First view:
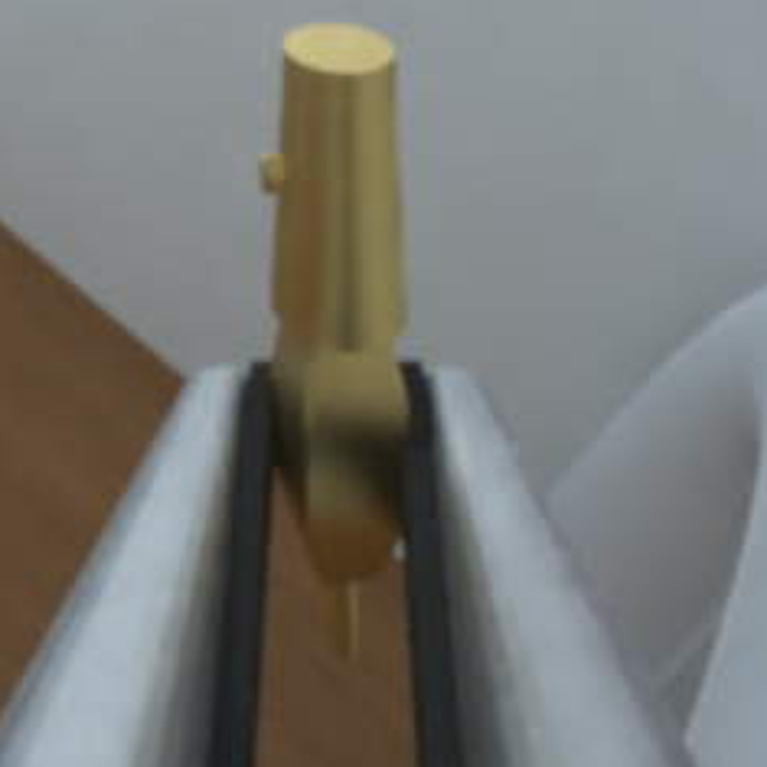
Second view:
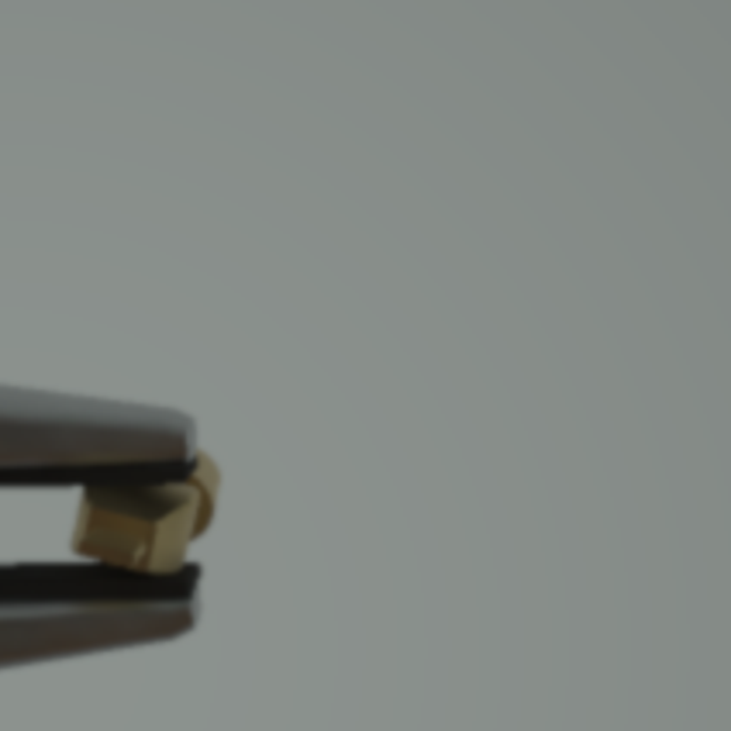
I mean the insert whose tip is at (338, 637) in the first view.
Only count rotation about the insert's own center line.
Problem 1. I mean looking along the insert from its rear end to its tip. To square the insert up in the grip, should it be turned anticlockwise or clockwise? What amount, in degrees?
15° clockwise
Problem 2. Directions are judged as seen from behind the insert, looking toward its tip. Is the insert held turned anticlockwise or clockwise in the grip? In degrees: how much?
15° anticlockwise
